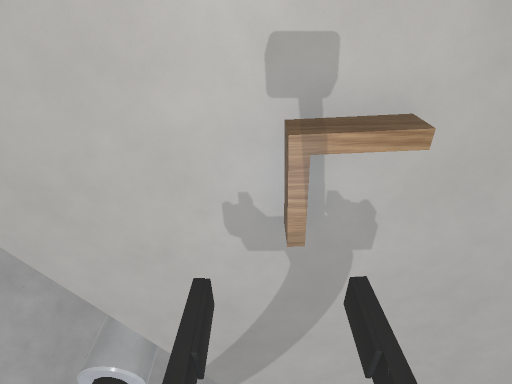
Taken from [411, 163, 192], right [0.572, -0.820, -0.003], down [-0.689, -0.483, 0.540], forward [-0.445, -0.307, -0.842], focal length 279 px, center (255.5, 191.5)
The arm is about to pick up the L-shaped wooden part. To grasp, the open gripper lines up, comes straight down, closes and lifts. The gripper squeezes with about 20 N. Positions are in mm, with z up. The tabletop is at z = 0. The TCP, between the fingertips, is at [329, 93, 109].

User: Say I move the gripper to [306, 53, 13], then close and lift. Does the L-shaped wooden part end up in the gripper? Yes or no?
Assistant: Yes

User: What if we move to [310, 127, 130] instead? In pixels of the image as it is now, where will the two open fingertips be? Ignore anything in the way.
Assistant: [103, 330] and [260, 328]

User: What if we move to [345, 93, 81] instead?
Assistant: [235, 230] and [353, 228]
